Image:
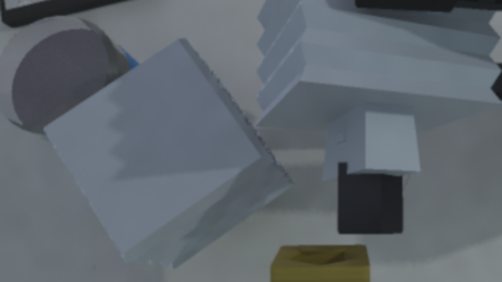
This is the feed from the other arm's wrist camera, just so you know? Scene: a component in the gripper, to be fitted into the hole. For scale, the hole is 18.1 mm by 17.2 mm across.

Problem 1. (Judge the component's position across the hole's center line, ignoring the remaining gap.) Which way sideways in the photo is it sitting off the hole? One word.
right
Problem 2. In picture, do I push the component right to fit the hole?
No
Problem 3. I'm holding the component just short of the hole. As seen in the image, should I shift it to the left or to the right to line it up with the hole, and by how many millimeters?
To the left, 11.4 mm
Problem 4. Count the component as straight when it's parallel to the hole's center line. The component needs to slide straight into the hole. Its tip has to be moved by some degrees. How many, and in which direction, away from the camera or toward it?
11 degrees, away from the camera.
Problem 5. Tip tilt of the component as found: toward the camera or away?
As found, the tip is tilted 11° toward the camera.
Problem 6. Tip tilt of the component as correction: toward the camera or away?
As correction, the tip should be tilted 11° away from the camera.
